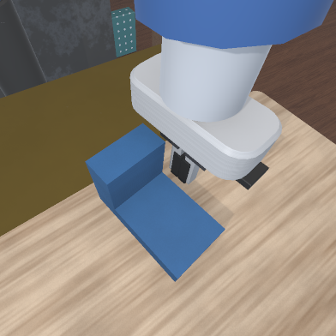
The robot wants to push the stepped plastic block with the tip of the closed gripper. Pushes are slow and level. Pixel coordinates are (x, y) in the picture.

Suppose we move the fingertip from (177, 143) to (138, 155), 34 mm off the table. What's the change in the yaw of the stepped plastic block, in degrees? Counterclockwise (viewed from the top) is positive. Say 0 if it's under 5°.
16

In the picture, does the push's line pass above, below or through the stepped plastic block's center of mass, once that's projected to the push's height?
Above it

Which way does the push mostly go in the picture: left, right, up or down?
left
